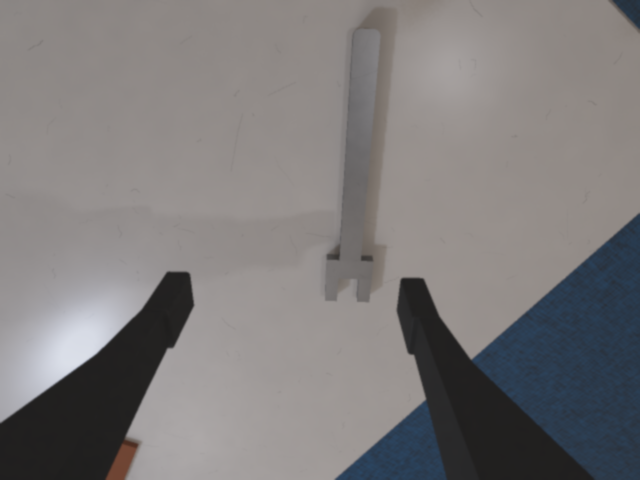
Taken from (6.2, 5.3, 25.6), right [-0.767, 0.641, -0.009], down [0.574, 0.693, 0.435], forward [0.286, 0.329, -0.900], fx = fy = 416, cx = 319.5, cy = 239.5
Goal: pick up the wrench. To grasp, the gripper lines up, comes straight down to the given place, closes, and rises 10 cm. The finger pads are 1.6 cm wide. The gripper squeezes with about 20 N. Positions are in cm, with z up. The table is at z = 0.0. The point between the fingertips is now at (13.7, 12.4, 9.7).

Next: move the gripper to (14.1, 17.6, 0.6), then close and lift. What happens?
It's held firmly, and lifts cleanly.

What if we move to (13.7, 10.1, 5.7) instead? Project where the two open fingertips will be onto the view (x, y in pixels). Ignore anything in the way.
(182, 219) and (360, 224)

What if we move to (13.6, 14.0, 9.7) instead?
(220, 310) and (421, 316)
